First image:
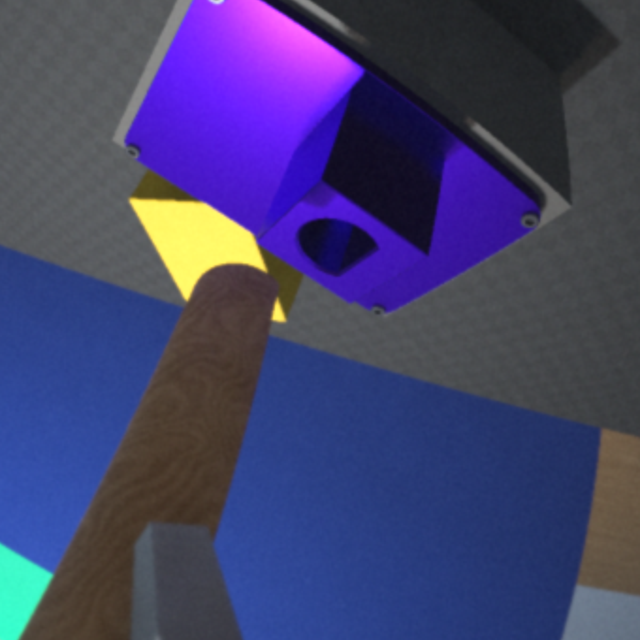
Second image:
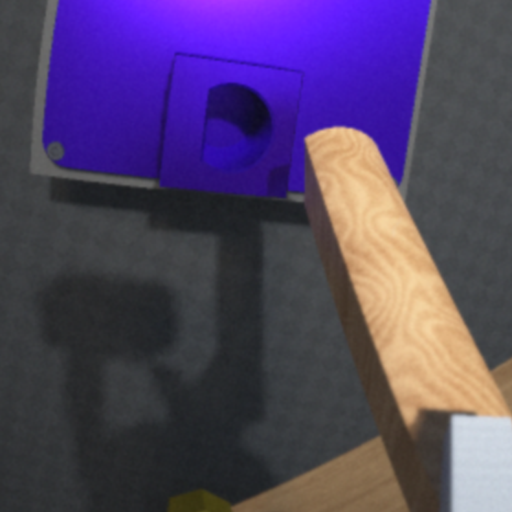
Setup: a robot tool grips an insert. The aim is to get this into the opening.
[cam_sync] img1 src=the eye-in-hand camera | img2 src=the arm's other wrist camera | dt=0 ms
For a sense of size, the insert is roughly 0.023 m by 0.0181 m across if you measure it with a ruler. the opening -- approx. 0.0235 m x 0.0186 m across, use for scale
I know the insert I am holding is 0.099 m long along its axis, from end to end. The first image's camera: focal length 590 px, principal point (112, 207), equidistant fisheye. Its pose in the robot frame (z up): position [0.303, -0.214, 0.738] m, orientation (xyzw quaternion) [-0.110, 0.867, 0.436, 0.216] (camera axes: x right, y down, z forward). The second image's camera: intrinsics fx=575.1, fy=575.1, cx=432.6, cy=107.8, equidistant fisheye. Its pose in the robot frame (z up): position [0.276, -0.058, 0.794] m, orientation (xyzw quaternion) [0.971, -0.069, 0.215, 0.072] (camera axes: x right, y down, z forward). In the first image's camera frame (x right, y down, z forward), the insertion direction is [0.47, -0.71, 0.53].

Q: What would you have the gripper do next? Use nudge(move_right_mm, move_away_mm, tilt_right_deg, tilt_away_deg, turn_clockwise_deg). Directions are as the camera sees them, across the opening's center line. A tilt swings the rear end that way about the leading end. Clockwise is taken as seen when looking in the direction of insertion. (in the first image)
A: nudge(18.7, 8.6, -6, 25, 13)
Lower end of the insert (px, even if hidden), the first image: (239, 302)
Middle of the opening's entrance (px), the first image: (337, 249)
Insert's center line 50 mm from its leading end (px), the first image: (186, 459)
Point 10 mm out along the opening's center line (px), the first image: (328, 277)
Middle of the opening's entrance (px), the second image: (231, 128)
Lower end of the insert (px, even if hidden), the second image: (331, 166)
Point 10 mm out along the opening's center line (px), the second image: (234, 134)
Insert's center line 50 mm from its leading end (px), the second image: (399, 343)
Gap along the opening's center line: 32 mm
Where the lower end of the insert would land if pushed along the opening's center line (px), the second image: (301, 143)
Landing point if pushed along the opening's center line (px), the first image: (281, 206)
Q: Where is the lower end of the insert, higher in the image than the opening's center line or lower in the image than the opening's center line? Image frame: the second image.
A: Lower
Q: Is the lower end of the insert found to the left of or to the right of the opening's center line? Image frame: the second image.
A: Right
